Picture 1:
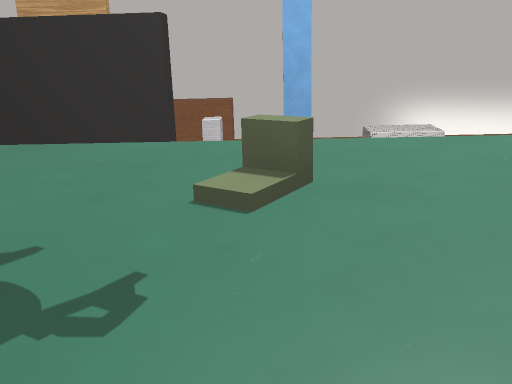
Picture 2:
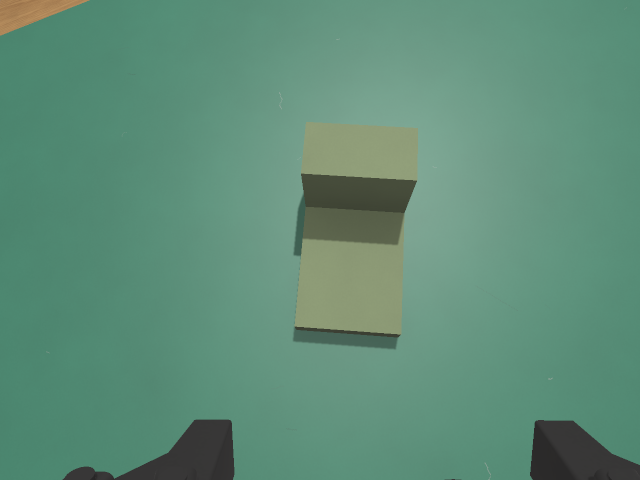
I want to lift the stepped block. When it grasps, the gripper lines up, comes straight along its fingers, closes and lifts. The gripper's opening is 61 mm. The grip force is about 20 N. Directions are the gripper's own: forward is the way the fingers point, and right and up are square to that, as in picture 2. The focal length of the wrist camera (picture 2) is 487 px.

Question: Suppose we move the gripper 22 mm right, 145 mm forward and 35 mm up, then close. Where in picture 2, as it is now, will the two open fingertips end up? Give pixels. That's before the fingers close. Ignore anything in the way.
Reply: (333, 193) and (461, 192)

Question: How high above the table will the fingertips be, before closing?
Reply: 27 mm

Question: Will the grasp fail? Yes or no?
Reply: Yes
